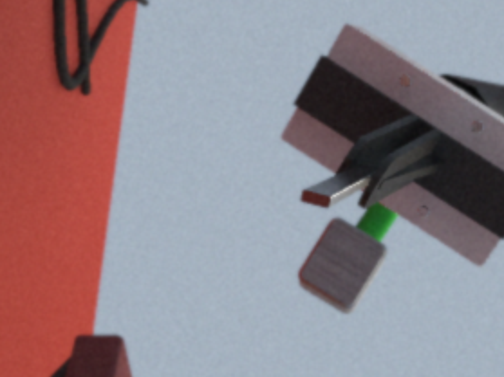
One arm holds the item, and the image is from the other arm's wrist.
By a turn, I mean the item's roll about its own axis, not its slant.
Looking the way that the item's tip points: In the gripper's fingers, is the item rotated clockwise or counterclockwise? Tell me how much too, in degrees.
18° clockwise

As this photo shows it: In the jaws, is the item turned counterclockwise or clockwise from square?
Counterclockwise

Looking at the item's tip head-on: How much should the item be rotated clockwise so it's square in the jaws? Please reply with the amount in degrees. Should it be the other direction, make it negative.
18
